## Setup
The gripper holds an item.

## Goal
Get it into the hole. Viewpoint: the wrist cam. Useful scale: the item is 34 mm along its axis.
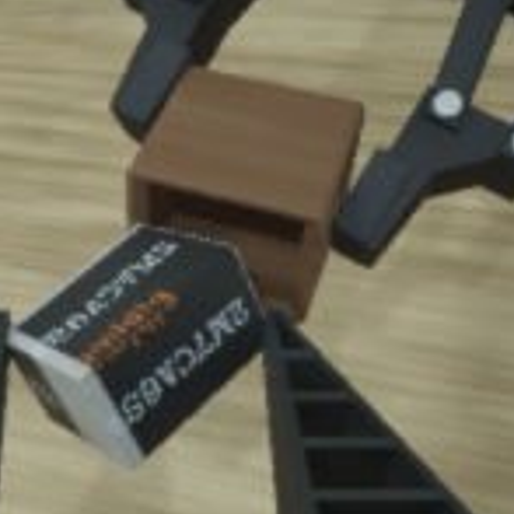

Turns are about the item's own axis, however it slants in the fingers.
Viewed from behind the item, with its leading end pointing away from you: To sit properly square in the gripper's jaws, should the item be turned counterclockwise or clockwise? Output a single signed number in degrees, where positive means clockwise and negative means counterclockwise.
35.5
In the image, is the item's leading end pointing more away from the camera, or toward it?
away
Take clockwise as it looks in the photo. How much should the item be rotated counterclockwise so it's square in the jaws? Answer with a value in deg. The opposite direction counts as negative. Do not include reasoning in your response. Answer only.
-35.5
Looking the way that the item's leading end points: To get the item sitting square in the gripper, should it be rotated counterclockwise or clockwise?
clockwise
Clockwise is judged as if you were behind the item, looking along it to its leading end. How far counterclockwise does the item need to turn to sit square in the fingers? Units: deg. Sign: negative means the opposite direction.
-35.5
